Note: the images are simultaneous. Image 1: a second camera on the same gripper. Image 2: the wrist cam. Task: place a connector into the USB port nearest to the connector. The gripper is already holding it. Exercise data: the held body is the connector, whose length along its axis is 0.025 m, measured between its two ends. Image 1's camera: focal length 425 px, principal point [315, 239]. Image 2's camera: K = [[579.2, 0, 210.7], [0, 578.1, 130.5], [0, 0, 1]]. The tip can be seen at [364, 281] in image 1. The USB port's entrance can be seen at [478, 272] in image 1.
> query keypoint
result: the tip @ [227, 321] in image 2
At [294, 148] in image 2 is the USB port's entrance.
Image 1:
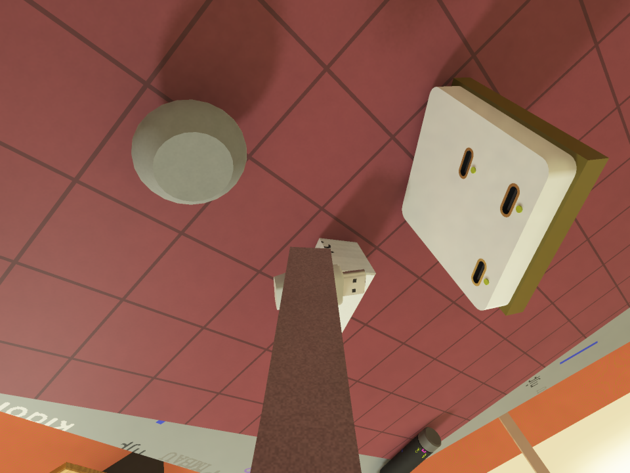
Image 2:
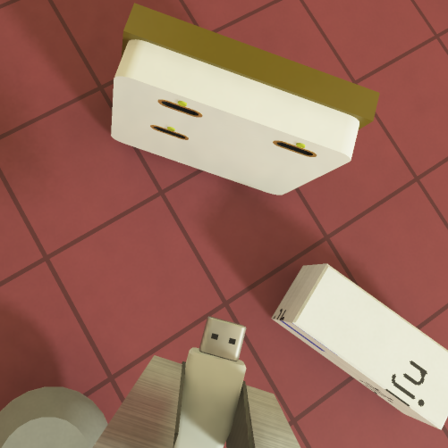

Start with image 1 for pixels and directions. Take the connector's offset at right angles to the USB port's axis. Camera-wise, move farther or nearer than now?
Farther
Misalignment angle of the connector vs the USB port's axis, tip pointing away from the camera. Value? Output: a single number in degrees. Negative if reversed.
-6
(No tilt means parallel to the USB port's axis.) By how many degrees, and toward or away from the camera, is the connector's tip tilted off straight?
6 degrees, toward the camera.
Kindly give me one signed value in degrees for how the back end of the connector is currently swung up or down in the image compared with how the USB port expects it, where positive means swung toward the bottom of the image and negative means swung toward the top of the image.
-3°
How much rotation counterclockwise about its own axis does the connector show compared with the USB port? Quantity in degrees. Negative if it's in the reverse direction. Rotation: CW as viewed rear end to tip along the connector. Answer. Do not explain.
5
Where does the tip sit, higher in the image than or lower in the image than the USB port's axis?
Higher
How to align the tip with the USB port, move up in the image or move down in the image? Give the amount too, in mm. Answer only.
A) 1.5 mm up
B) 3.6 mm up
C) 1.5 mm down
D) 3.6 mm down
D
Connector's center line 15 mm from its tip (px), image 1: [312, 288]
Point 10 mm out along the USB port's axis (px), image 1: [451, 277]
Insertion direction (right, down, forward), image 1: [0.95, -0.14, 0.29]
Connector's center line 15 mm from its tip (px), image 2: [207, 397]
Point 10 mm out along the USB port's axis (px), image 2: [283, 190]
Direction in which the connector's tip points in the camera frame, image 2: [0.26, -0.95, 0.19]
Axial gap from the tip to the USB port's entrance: 39.5 mm
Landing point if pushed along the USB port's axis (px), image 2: [277, 144]
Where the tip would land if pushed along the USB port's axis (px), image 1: [480, 260]
